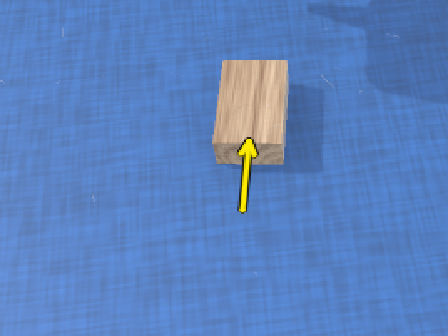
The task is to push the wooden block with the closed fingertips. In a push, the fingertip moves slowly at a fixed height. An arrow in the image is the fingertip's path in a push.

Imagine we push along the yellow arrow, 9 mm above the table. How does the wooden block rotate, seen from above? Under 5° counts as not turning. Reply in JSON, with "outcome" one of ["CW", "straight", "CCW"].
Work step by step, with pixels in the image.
The push goes from (242, 210) to (249, 141).
In the image, it goes mostly up.
The center of mass is at (252, 111).
The push's line passes through the center of mass.
Pushing up, through the center of mass, slides it with almost no turn.
Answer: {"outcome": "straight"}
